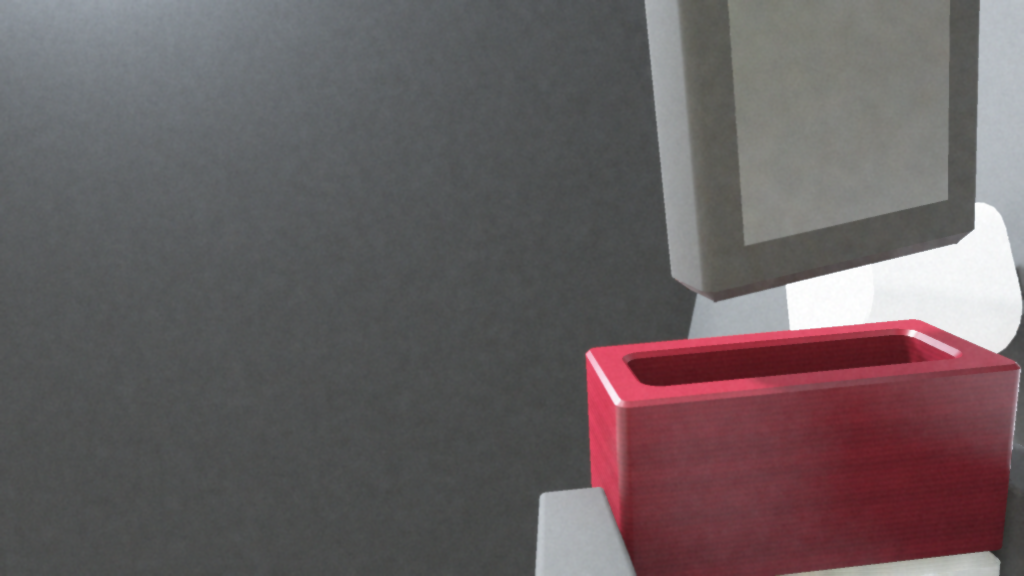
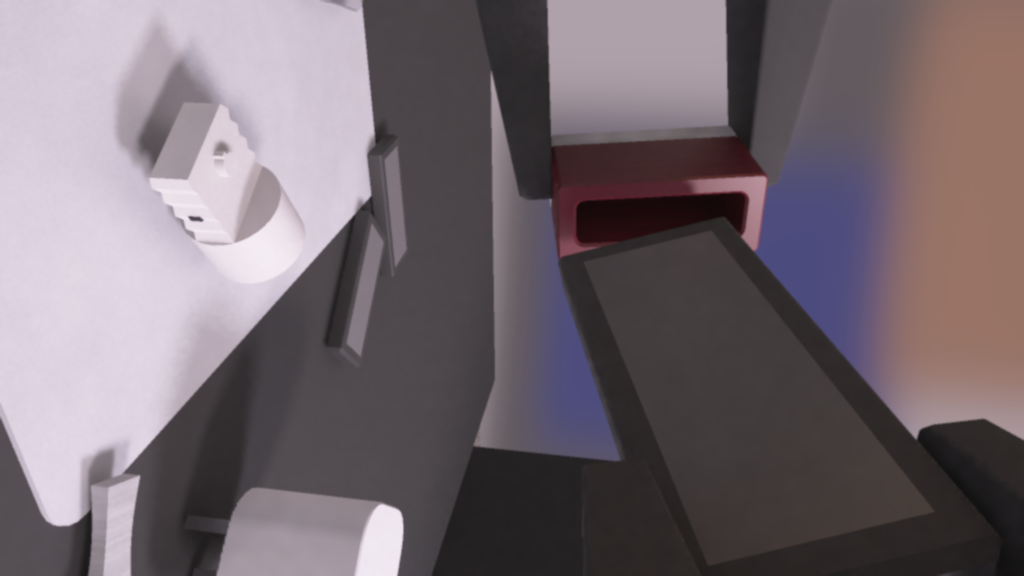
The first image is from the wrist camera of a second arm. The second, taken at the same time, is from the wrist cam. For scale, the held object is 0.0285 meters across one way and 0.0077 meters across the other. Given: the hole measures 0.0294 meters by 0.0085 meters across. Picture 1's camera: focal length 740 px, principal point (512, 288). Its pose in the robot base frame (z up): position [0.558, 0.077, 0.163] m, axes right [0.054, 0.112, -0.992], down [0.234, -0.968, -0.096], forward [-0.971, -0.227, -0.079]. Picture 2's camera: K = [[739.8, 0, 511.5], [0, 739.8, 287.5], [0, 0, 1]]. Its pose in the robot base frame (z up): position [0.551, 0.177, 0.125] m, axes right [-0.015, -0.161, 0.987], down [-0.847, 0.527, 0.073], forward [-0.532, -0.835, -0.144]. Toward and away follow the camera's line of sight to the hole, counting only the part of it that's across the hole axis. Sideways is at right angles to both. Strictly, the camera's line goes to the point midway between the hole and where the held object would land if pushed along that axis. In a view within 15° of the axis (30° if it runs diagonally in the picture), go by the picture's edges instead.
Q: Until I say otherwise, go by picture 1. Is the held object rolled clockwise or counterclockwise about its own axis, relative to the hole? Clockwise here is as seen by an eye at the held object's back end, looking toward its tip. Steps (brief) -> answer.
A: Across its tip, its midline runs from (700, 296) to (937, 239)
Matched to the hole, that would run from (691, 290) to (953, 243)
So it's rolled about 9° counterclockwise
Answer: counterclockwise

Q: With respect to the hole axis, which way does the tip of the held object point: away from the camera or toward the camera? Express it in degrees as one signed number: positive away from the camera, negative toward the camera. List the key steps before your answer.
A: If it were straight, the held object would be seen about 77° from end-on
It's seen about 73° from end-on
Its back end leans 77 - 73 = 4° toward the camera, so its tip points away from the camera
Answer: +4

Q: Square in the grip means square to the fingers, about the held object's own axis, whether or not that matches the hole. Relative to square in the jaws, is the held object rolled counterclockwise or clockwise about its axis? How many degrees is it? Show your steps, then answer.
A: Across its tip, its midline runs from (700, 296) to (937, 239)
Square in the fingers, that would run from (691, 290) to (953, 243)
So it's rolled about 9° counterclockwise
Answer: counterclockwise, 9 degrees

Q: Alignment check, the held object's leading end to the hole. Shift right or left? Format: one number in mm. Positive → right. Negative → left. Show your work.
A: Tip at (823, 266), hole at (786, 355)
Gap along the axis ≈ 7.8 mm
Pushed straight in, it lands at (820, 344)
Its miss has a component of 33.8 px right
Scale that way ≈ 11.15 px/mm
Offset = 33.8 / 11.15 = 3.0 mm
Answer: -3.0

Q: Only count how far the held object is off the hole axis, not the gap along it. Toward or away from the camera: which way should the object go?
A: Toward the camera

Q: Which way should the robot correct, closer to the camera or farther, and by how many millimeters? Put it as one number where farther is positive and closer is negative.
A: -3.7 mm
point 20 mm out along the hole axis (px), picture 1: (791, 141)
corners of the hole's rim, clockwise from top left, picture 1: (623, 355), (907, 328), (964, 355), (646, 385)
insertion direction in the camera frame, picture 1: [0.06, 0.97, 0.24]
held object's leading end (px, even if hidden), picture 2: (642, 252)
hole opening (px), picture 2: (660, 219)
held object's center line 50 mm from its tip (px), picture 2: (760, 459)
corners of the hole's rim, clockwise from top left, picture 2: (576, 202), (747, 193), (741, 236), (576, 245)
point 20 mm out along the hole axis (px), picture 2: (684, 279)
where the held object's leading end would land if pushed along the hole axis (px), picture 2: (634, 231)

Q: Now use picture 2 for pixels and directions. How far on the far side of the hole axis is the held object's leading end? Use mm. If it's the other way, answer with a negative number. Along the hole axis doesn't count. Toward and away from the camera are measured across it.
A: +0.3
